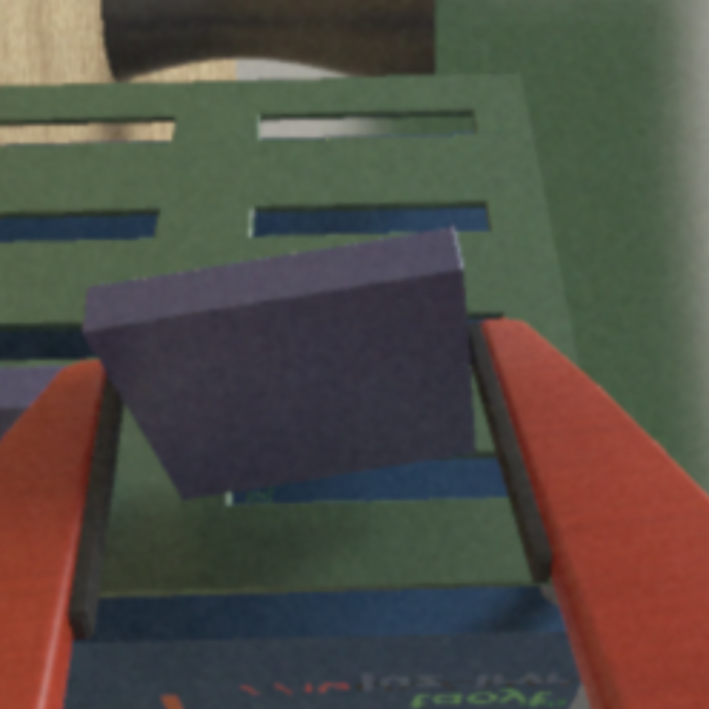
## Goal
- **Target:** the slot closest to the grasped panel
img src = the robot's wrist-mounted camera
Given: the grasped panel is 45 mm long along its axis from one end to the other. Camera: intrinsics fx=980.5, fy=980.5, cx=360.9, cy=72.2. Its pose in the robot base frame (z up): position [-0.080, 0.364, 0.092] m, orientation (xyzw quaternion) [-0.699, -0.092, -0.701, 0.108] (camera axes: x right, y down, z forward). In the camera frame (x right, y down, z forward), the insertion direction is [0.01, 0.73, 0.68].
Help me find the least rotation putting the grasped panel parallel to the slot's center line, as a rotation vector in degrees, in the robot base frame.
[3, 5, -2]
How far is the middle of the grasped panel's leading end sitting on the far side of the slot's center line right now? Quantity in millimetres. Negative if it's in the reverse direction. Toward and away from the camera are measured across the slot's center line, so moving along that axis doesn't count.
1.4
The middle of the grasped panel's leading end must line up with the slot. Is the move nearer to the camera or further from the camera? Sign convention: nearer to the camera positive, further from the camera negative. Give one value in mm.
1.4
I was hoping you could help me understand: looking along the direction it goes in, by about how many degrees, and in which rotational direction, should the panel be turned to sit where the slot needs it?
5° clockwise
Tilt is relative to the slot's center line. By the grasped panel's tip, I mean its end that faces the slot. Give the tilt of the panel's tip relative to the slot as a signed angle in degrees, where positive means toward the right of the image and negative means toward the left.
+6°
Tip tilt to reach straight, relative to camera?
2° toward the camera.
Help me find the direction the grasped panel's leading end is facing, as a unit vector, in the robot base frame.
[0.87, -0.48, 0.10]
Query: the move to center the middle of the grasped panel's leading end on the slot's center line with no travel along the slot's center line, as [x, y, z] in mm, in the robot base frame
[-0.6, -1.1, 7.1]
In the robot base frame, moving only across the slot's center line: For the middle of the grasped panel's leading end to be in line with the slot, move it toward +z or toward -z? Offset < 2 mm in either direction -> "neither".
+z
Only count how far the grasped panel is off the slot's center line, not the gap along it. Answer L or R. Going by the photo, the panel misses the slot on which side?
L
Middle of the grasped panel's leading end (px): (328, 457)
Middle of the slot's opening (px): (378, 477)
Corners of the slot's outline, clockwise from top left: (232, 458), (522, 451), (528, 496), (229, 503)
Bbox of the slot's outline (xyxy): [229, 451, 528, 503]
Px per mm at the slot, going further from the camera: 6.9
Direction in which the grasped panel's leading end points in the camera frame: [0.11, 0.71, 0.70]
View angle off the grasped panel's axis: 25°
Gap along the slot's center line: 4.0 mm
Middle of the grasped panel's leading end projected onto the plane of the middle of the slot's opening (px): (329, 469)
